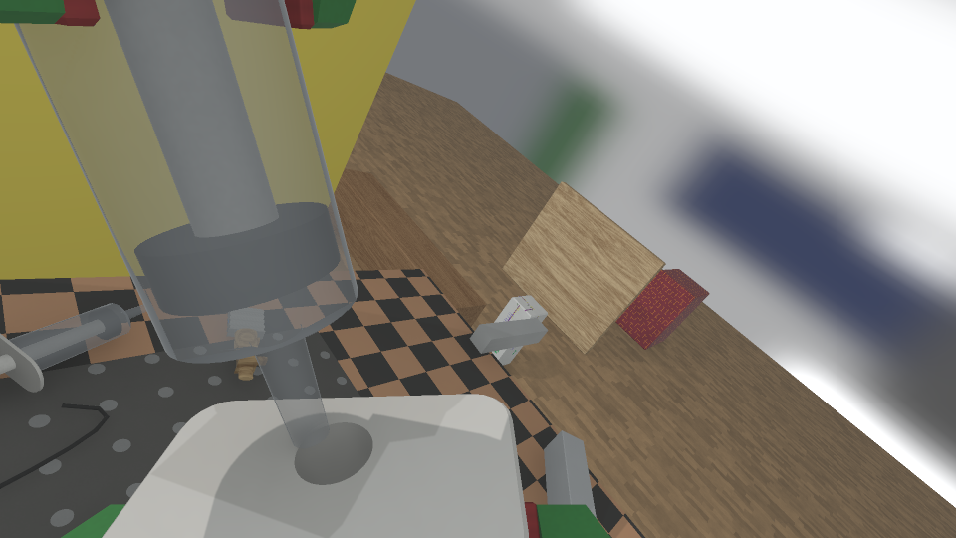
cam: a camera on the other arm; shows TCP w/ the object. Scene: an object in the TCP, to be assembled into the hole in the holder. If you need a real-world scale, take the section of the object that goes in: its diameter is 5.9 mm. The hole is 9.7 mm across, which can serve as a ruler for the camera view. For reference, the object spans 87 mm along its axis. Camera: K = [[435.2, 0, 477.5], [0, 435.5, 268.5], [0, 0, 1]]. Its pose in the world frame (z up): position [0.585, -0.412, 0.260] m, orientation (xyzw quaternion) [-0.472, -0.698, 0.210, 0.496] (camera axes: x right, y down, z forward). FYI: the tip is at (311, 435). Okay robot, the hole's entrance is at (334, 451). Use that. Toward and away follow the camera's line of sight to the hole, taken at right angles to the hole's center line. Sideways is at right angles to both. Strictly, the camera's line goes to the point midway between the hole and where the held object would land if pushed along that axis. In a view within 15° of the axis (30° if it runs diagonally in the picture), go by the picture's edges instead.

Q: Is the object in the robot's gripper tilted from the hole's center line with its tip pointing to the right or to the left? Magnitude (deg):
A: 4° right
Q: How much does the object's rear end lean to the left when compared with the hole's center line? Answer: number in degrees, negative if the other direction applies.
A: +4
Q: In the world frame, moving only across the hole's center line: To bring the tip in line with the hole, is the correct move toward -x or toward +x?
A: +x
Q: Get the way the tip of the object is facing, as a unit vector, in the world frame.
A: [0.08, 0.61, -0.79]
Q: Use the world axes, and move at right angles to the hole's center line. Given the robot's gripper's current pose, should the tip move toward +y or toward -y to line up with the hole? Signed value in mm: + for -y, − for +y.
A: -3.3
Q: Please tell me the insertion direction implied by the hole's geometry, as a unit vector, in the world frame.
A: [0.00, 0.50, -0.87]
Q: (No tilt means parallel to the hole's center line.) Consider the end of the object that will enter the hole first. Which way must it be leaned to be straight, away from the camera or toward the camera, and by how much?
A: Away from the camera, 8°
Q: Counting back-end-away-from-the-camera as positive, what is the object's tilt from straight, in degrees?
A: 8 degrees
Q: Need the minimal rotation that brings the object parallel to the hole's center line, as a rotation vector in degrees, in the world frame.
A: [-8, 4, 2]
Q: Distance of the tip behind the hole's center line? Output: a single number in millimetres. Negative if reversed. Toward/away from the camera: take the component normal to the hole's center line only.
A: +3.6
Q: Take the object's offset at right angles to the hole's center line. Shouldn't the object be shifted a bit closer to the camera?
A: Yes
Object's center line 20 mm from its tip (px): (264, 299)
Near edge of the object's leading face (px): (313, 446)
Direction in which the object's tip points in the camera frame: [0.13, 0.92, 0.37]
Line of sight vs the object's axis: 54°
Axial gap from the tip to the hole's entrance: 0.5 mm
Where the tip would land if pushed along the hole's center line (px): (311, 438)
